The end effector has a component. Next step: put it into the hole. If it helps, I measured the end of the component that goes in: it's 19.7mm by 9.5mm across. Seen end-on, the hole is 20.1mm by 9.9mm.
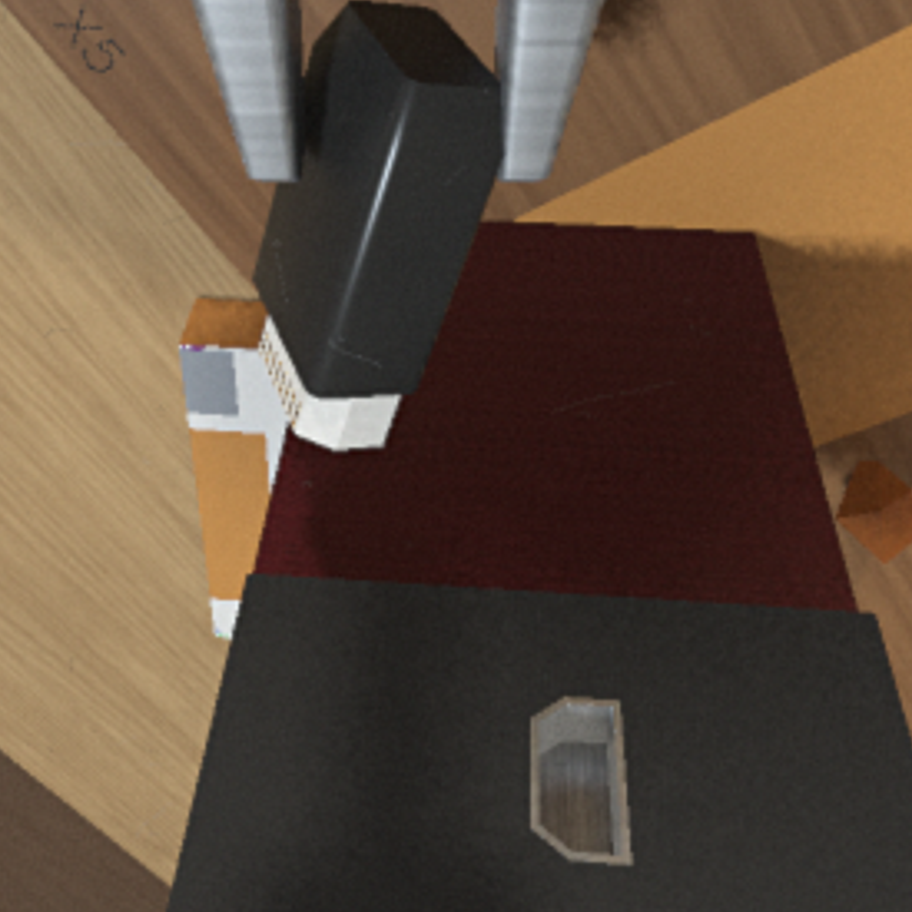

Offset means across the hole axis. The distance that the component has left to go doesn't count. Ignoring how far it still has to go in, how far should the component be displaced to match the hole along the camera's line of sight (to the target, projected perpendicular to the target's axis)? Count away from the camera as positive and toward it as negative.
-16.9 mm

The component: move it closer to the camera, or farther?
Closer

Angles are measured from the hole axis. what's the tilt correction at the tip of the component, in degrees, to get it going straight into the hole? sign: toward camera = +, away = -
-3°

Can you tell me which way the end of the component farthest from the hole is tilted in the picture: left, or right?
Right

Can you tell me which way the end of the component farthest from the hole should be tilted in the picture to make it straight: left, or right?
Left

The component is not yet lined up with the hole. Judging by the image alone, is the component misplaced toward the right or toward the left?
Toward the left

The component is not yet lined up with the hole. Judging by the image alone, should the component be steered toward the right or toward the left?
Toward the right

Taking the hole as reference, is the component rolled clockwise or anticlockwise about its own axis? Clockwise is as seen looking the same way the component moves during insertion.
anticlockwise

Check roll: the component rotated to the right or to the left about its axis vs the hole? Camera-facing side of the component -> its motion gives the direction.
right
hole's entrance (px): (577, 774)
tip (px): (313, 390)
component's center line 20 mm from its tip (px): (357, 251)
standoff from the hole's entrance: 48.6 mm
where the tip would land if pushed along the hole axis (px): (331, 650)
